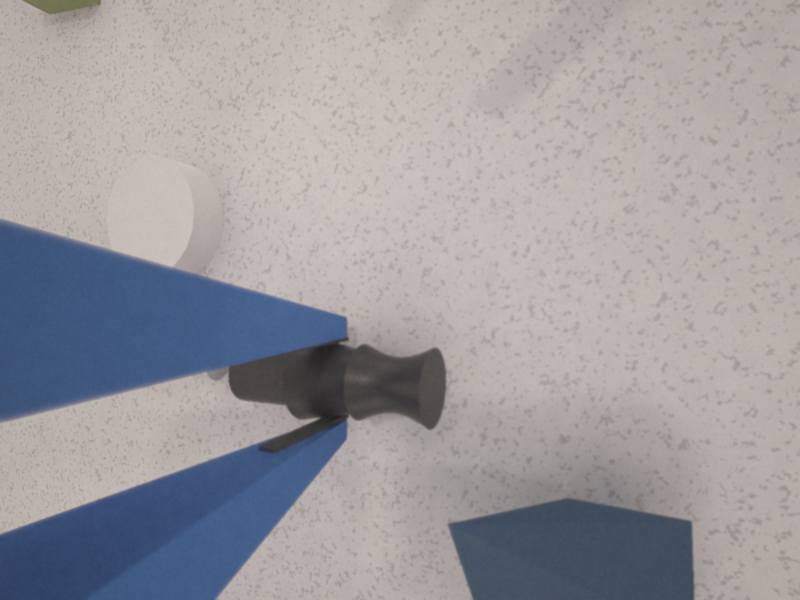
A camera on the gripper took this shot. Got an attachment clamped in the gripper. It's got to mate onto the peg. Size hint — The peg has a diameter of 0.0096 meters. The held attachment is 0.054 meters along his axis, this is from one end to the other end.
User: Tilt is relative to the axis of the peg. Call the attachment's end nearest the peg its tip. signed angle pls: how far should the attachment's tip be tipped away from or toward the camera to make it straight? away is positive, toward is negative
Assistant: -3.1°

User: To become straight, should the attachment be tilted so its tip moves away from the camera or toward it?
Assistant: It should be tilted so its tip moves toward the camera.

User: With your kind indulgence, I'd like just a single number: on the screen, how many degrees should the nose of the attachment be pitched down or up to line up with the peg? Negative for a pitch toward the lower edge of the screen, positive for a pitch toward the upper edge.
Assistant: +7.4°
